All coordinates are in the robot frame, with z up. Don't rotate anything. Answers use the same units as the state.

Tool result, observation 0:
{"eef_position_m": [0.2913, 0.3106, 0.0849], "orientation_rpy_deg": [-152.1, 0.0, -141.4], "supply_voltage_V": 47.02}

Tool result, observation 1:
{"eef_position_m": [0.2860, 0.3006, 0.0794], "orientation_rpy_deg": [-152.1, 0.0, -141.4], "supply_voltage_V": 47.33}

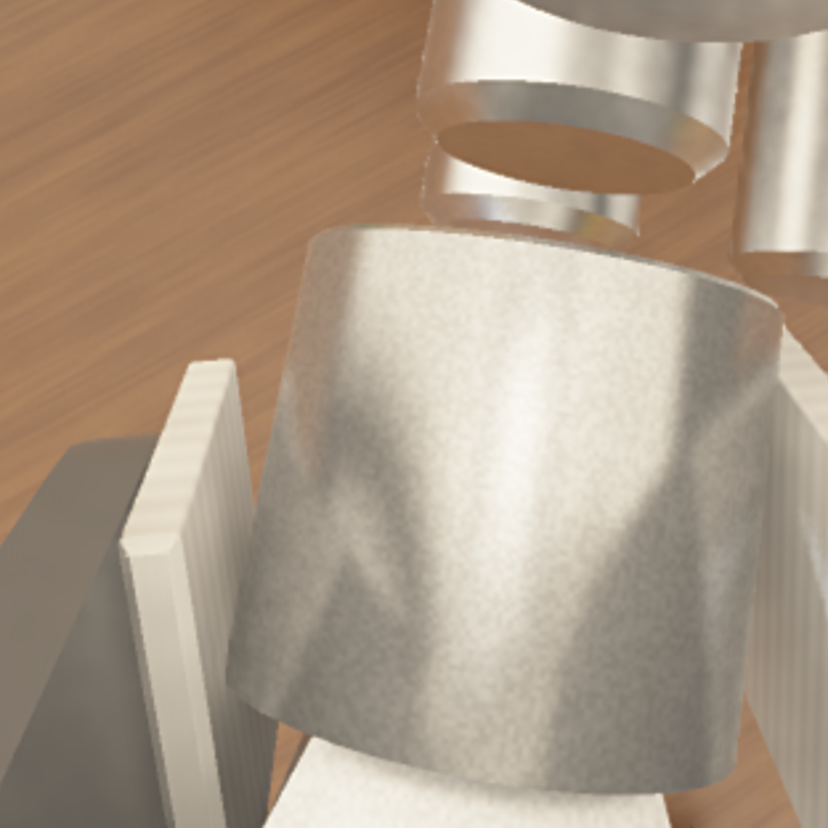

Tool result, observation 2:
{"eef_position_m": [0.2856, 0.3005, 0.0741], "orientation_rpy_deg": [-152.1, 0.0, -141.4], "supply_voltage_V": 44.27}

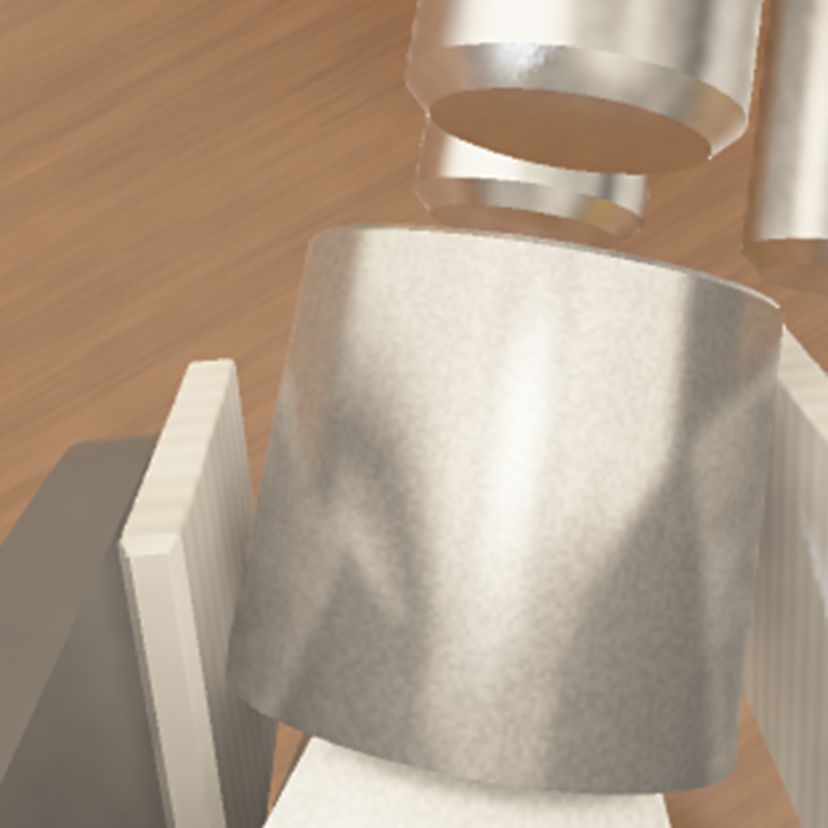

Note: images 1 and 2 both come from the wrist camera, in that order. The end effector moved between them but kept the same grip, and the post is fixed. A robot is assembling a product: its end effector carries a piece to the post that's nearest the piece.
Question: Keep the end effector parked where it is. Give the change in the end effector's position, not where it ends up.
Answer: [0.0000, 0.0000, 0.0000]
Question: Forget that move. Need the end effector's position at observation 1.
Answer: [0.2860, 0.3006, 0.0794]
